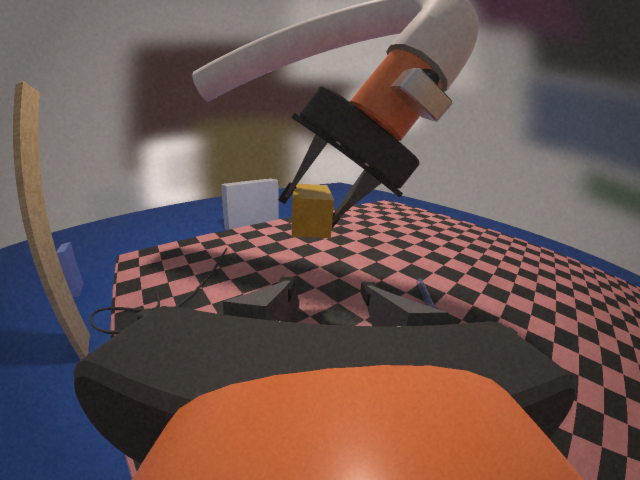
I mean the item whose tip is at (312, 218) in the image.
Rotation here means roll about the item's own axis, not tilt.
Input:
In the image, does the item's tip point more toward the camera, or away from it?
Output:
toward
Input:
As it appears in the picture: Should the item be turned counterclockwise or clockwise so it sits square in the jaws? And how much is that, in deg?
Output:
32° clockwise
